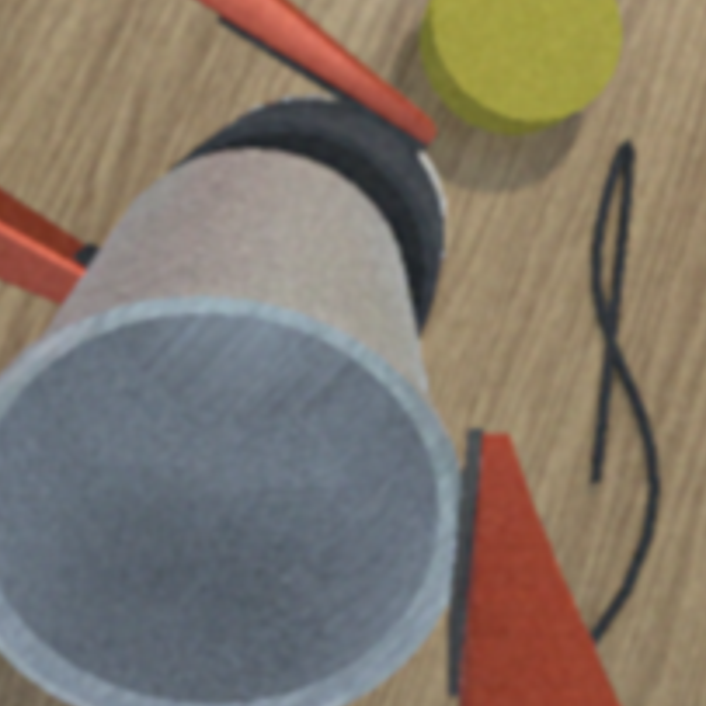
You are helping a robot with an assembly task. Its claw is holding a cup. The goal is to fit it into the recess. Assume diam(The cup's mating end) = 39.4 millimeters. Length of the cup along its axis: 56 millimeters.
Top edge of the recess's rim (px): [282, 131]
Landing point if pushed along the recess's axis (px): [286, 247]
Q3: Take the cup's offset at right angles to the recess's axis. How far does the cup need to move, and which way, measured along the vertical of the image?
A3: 3 mm toward the bottom
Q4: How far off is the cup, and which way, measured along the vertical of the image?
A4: 3 mm toward the top
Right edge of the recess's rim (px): [425, 269]
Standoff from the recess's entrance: 25 mm
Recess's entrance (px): [287, 268]
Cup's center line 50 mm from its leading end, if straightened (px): [159, 428]
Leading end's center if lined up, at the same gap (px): [256, 314]
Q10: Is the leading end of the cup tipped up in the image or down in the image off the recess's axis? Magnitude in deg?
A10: Up, 9°
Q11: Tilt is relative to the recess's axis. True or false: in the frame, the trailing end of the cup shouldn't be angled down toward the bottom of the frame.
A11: True
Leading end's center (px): [255, 291]
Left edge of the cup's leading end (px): [104, 296]
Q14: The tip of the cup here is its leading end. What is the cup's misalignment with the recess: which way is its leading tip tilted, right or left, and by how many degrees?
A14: Left, 6 degrees
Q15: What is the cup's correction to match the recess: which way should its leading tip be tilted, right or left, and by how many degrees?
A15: Right, 6 degrees
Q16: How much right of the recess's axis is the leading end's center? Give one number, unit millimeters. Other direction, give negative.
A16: 0
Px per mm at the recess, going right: 6.7
